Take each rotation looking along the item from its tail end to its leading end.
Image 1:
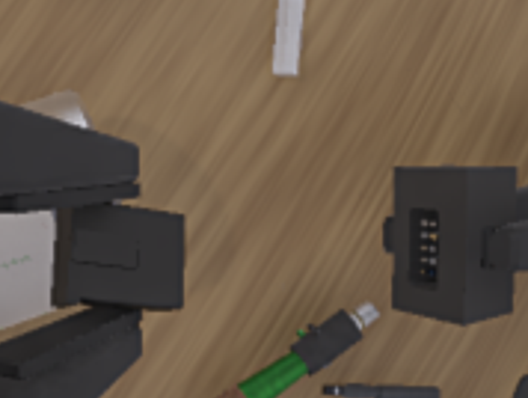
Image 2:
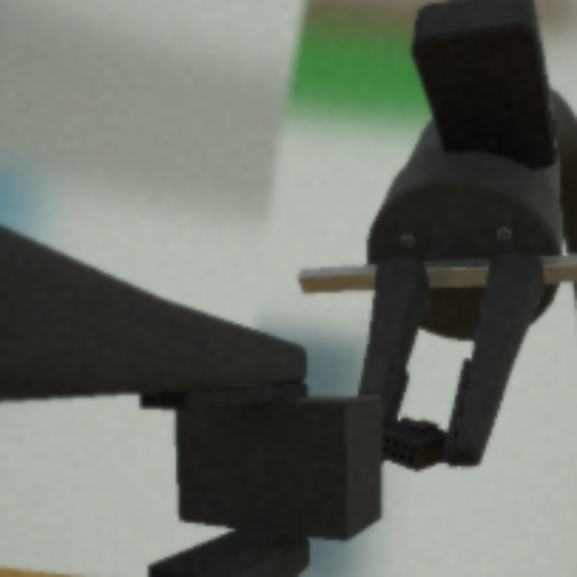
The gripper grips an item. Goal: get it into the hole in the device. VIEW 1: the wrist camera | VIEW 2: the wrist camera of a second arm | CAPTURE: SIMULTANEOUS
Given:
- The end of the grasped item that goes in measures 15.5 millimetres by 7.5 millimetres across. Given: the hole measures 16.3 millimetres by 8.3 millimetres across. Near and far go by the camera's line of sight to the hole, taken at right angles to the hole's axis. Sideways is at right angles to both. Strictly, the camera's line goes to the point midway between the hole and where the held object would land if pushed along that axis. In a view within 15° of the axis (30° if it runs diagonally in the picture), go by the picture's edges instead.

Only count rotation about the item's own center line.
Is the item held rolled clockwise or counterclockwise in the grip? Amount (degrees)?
Counterclockwise, 16 degrees

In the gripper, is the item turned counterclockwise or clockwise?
Counterclockwise

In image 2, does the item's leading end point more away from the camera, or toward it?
Toward
